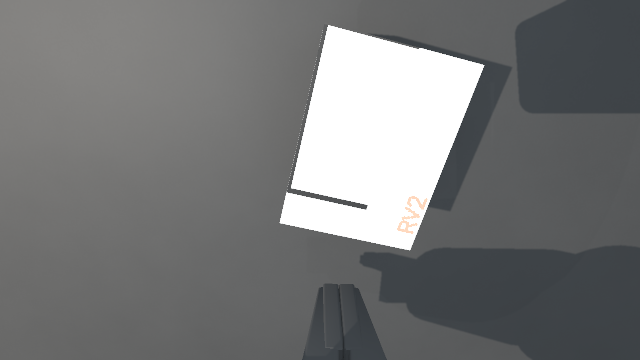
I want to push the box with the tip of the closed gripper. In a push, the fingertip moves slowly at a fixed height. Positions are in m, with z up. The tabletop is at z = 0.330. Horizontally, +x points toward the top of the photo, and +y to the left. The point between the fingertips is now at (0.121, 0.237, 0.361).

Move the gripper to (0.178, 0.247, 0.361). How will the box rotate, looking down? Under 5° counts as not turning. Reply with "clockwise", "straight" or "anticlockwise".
clockwise

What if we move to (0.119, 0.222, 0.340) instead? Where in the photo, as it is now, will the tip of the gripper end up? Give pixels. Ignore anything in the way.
(367, 263)

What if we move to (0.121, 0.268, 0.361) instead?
(264, 291)

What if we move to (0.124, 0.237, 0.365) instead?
(338, 289)

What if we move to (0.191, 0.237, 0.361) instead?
(342, 125)

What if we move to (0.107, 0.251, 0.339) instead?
(307, 283)
